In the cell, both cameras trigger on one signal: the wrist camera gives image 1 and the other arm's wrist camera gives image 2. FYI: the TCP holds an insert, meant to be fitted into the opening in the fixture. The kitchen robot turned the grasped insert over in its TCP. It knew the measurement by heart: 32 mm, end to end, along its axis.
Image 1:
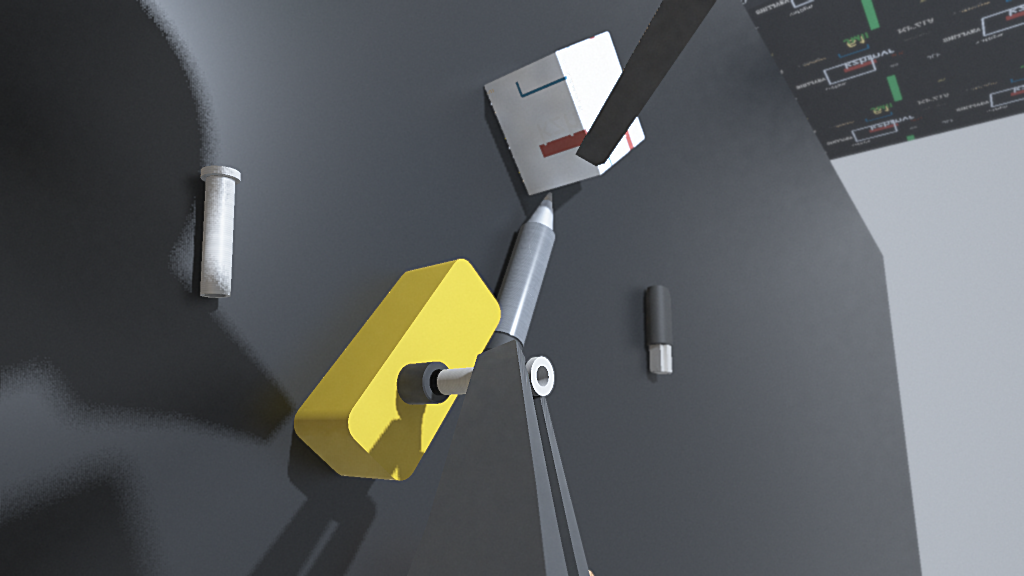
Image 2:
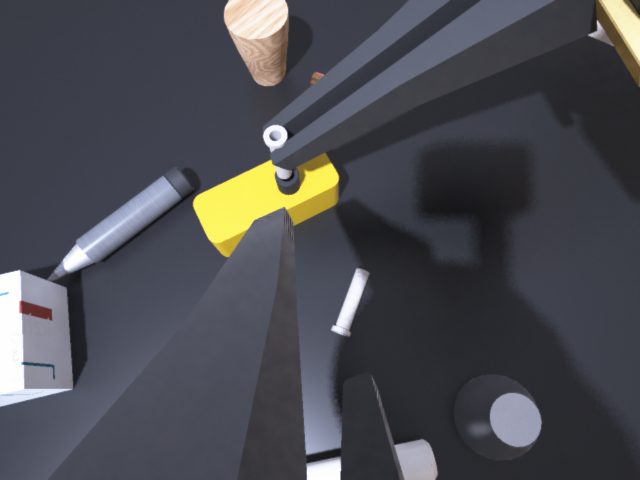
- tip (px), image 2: (284, 172)
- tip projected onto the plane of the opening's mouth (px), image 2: (284, 173)
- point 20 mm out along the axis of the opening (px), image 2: (281, 153)
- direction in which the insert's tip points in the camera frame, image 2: [0.04, 0.30, 0.95]
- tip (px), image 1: (446, 382)
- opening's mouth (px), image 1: (438, 382)
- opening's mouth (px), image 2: (286, 174)
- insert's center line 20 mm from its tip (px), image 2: (279, 151)
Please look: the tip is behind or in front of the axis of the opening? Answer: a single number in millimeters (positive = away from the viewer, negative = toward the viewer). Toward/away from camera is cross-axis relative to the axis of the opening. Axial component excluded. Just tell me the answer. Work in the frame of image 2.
+0.6
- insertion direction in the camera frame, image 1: [-0.78, 0.14, 0.62]
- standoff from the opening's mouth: 1.8 mm
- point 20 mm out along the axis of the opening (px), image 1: (494, 378)
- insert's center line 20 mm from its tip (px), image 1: (502, 378)
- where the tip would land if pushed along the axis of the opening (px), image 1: (441, 382)
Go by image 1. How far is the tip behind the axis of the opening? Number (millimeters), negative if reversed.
+1.0
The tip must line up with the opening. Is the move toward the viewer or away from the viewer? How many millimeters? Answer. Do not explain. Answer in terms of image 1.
1.0 mm toward
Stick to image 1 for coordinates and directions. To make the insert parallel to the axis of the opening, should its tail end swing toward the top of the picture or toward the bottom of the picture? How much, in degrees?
0.0°
